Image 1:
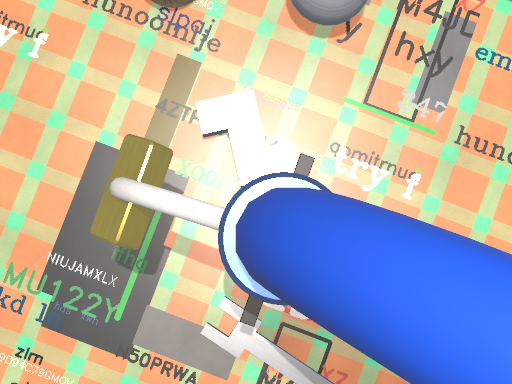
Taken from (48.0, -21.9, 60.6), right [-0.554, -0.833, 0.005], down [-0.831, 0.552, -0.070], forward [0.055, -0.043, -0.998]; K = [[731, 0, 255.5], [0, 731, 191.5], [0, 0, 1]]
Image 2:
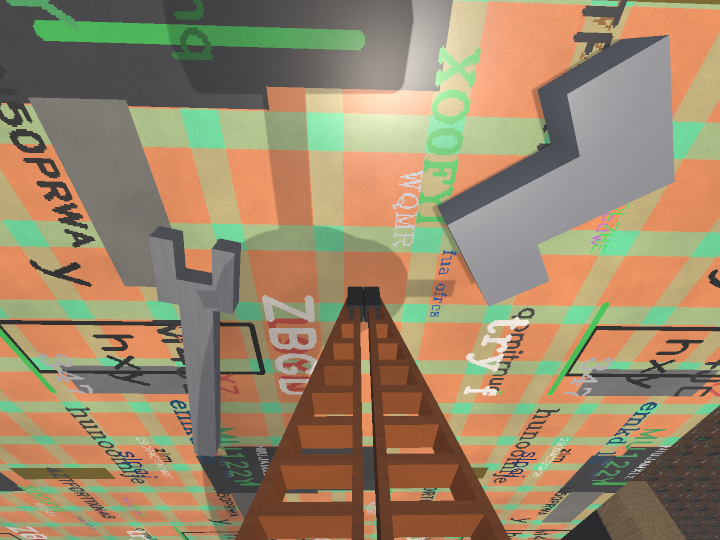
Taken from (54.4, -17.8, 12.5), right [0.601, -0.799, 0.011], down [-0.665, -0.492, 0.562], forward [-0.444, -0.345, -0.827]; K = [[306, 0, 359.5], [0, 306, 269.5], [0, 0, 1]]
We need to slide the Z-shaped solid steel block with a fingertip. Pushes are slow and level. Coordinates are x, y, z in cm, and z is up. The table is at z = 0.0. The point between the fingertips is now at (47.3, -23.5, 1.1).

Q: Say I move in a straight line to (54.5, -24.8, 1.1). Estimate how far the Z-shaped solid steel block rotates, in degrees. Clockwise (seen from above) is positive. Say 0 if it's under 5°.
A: 16

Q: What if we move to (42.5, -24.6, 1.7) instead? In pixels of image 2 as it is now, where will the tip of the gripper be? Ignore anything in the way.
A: (325, 366)

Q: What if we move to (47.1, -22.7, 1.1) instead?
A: (347, 288)
